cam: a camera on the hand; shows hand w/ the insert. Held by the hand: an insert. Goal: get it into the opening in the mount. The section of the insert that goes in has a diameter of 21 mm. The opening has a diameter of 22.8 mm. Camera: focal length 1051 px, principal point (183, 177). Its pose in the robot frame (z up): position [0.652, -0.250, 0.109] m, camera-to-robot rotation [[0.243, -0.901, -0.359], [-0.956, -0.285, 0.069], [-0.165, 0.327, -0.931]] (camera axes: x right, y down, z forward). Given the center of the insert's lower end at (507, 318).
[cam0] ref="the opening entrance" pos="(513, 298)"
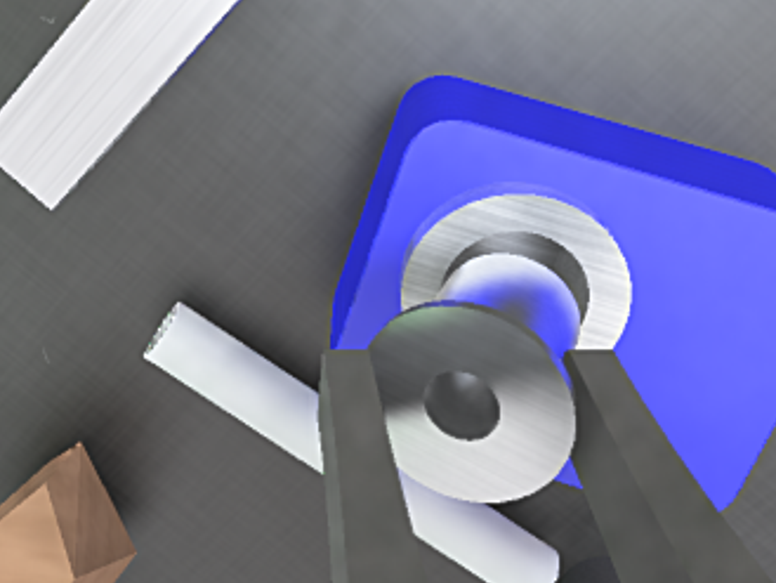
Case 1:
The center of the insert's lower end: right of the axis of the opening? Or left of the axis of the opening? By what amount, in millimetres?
Left, 1.6 mm
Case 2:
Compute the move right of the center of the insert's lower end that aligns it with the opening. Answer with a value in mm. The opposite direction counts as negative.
+1.6
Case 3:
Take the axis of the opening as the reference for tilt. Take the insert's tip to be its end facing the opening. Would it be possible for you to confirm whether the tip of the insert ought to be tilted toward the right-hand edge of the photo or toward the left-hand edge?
It ought to be tilted toward the left-hand edge.
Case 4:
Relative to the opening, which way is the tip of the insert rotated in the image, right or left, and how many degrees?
Right, 18 degrees
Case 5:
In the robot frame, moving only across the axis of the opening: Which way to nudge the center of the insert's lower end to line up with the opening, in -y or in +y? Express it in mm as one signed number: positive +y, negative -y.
-1.6
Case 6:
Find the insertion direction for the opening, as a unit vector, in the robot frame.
[0.00, 0.00, -1.00]
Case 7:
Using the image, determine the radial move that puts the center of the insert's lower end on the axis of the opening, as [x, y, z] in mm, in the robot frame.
[0.5, -1.6, 0.0]
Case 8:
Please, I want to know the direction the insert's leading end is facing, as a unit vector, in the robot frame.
[0.09, -0.31, -0.95]
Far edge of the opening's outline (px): (531, 360)
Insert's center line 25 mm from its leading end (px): (466, 395)
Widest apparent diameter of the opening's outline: 150 px
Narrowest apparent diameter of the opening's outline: 130 px
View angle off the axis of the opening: 26 deg
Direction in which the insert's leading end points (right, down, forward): [0.47, -0.30, 0.83]
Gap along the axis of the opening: 7.0 mm
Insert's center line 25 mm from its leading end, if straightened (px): (531, 404)
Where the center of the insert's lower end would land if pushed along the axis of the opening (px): (502, 298)
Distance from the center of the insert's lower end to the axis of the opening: 1.7 mm
